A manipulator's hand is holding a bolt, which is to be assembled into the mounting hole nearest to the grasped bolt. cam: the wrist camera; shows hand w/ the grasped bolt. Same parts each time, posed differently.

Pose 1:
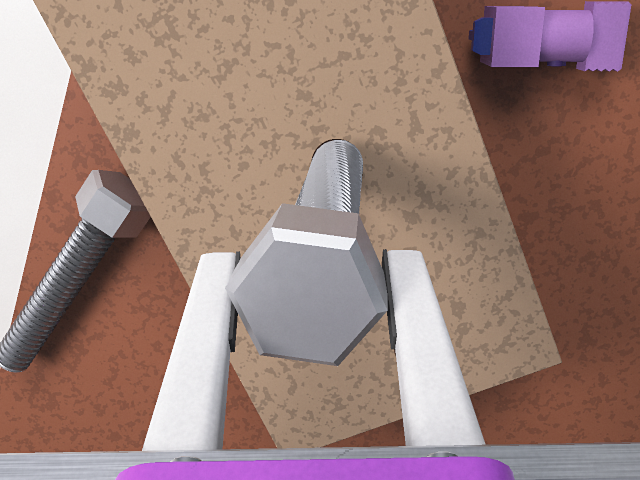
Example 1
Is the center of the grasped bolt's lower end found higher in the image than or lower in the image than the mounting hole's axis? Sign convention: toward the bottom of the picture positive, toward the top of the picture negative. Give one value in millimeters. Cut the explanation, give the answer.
-1.7
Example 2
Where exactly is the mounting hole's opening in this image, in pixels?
(336, 163)

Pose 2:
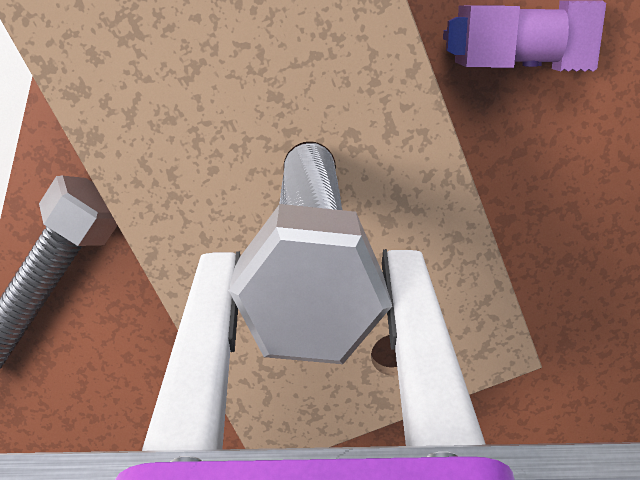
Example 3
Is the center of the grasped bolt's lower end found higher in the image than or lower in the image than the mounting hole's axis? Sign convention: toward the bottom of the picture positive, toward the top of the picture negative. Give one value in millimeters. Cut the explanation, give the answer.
0.0
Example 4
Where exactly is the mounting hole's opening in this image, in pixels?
(309, 167)

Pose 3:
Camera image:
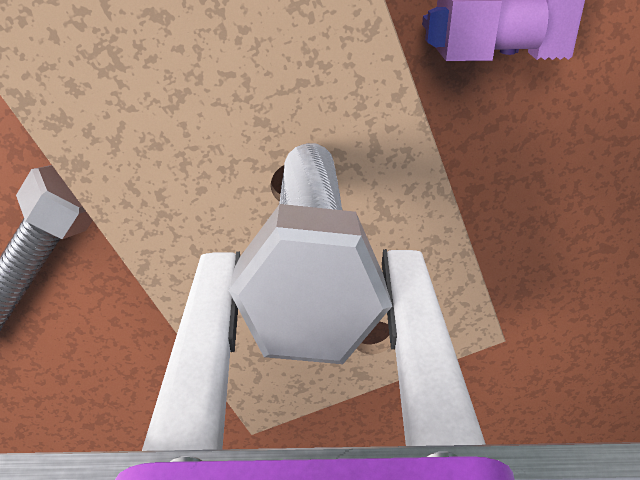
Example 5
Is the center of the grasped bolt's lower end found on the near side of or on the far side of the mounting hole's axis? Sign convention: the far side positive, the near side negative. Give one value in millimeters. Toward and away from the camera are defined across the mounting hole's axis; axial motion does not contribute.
-6.4
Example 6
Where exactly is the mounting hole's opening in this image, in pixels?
(296, 184)
